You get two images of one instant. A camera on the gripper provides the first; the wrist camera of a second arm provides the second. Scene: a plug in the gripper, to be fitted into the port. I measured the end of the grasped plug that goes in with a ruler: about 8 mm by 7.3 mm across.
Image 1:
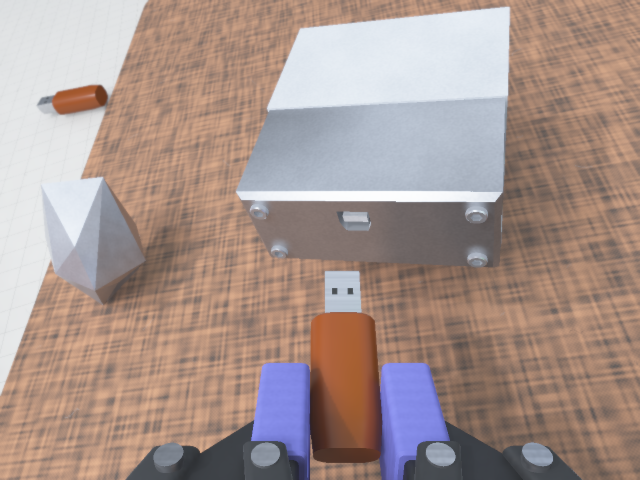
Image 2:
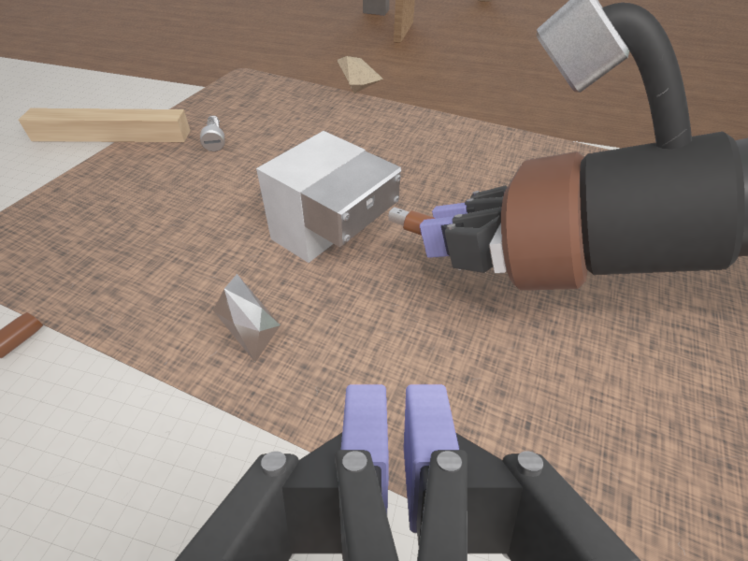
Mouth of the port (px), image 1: [354, 221]
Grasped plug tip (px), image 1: [341, 279]
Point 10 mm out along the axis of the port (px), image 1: [347, 252]
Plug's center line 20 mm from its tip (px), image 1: [343, 356]
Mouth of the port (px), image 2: [370, 202]
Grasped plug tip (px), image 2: [390, 214]
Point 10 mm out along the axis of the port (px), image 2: [382, 208]
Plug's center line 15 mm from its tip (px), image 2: [411, 221]
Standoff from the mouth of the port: 17 mm
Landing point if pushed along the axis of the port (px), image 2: [370, 203]
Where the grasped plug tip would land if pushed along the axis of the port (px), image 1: [354, 222]

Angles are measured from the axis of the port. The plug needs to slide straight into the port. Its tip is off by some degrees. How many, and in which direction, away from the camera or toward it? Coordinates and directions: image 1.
3 degrees, away from the camera.

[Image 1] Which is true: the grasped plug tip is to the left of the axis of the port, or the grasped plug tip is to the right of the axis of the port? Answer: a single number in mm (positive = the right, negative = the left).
0

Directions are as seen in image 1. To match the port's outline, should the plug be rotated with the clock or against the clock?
against

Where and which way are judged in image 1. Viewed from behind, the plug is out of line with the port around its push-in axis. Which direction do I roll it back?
Counterclockwise

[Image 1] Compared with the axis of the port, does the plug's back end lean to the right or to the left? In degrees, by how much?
12 deg right

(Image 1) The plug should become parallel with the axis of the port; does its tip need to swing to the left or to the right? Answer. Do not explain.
Right

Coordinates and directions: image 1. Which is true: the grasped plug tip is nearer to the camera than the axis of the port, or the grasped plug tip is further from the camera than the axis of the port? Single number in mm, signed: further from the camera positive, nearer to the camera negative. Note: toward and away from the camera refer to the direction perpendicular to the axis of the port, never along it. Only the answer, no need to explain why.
1

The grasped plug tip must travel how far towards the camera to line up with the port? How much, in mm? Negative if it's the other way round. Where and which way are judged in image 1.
1
